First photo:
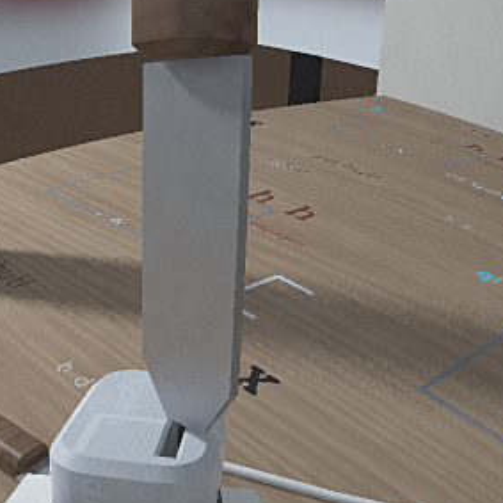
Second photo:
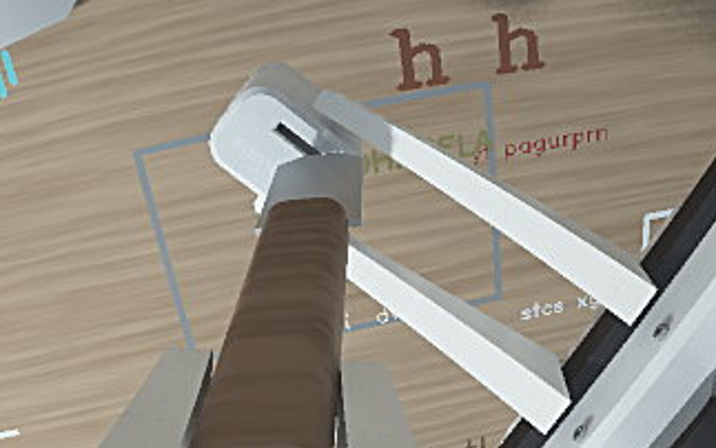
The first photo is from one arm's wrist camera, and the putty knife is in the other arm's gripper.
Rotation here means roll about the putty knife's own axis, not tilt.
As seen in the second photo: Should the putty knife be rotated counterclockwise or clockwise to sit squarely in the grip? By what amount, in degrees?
Clockwise, 11.2°

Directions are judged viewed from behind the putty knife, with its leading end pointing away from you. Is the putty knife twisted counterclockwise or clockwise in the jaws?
Counterclockwise

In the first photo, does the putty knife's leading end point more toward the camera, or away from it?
Away

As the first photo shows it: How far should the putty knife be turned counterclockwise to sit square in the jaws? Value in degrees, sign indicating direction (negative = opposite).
-11.2
